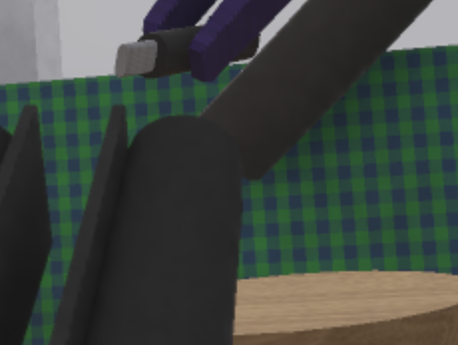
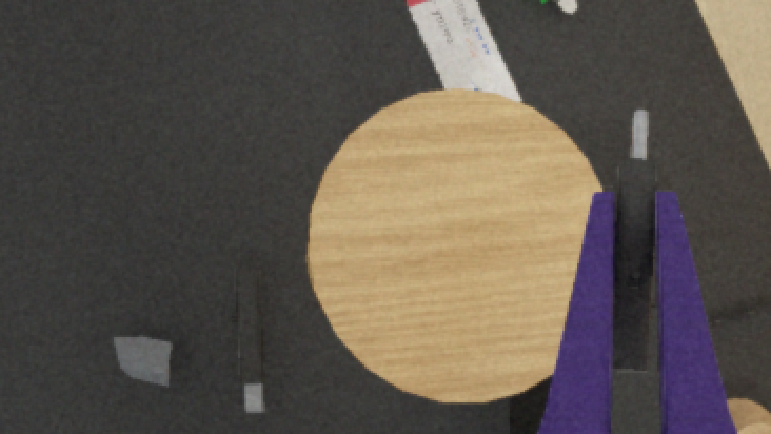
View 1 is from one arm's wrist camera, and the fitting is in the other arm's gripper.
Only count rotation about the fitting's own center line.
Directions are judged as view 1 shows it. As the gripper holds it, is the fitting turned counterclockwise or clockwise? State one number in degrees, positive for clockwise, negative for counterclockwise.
-6
